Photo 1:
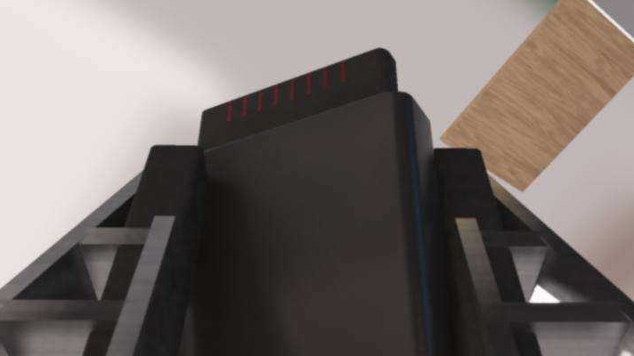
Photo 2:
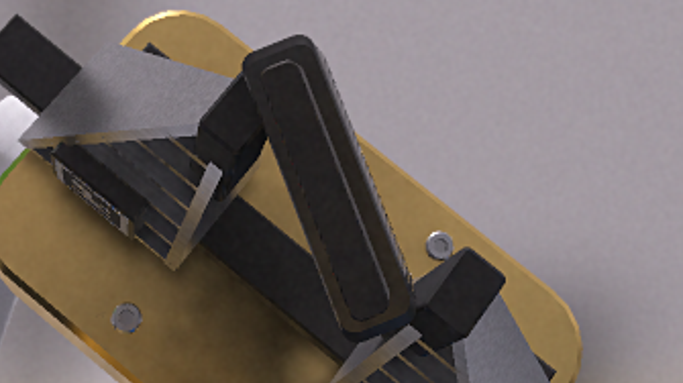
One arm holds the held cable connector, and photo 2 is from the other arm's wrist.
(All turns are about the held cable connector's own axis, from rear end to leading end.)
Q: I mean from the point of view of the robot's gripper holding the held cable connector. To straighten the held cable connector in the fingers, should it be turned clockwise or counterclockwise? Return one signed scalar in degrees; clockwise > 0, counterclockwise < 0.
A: 30
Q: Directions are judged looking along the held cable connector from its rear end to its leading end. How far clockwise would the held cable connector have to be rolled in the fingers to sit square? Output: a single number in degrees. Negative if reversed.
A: 30
